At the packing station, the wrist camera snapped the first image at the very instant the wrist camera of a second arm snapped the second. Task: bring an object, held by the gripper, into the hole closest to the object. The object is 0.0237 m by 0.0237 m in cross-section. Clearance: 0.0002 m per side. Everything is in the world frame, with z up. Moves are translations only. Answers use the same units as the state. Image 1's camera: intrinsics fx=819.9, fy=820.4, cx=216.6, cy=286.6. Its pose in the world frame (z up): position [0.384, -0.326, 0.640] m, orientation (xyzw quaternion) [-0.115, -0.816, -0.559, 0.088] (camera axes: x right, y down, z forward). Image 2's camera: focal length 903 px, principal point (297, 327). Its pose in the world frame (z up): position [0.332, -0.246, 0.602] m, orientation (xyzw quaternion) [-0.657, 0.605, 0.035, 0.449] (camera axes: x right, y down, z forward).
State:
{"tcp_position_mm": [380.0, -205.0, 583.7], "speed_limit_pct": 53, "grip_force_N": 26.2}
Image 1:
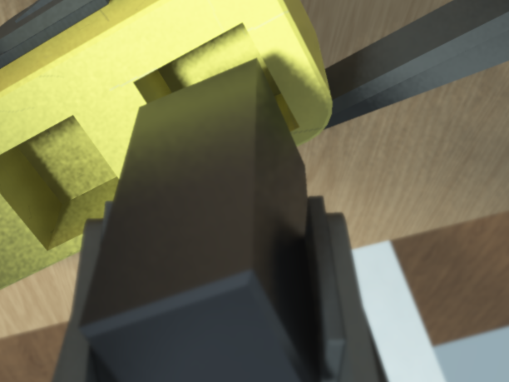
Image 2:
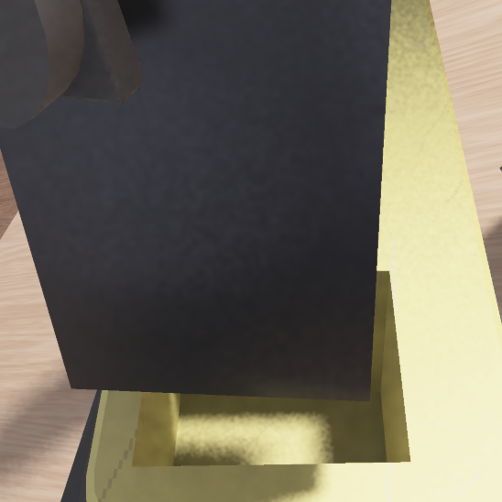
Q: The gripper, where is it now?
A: [380.0, -205.0, 583.7]

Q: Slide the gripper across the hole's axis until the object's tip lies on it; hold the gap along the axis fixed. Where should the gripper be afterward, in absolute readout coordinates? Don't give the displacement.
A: [380.7, -207.2, 582.1]
